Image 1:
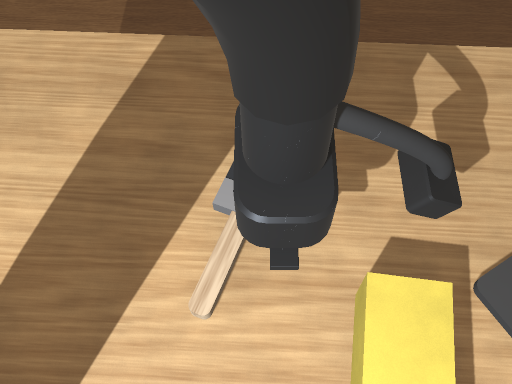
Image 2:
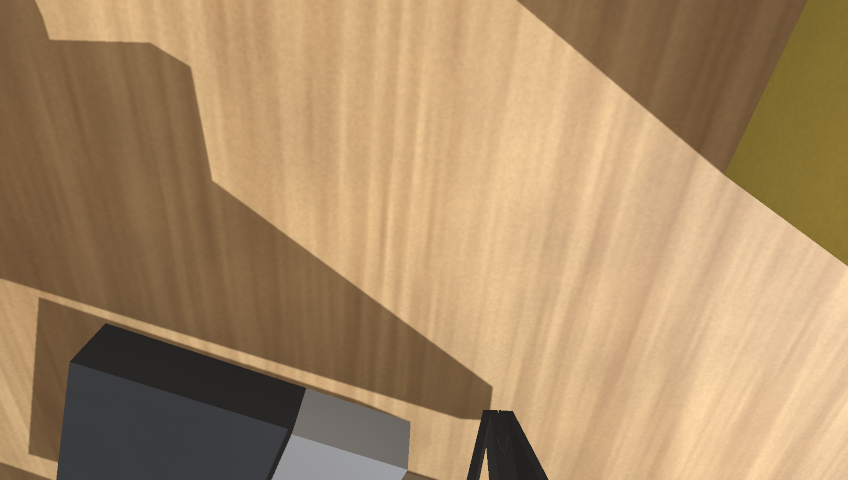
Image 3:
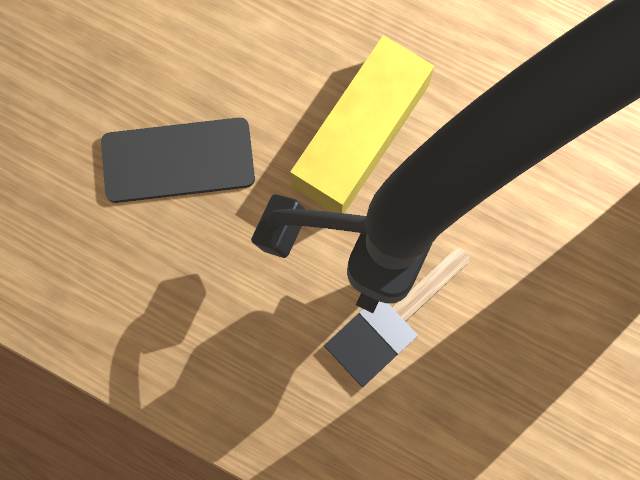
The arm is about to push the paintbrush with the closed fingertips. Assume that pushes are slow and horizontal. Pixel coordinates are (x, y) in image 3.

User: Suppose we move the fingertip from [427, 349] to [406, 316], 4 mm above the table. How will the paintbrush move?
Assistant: It slides, and turns counterclockwise by about 20° (seen from above).
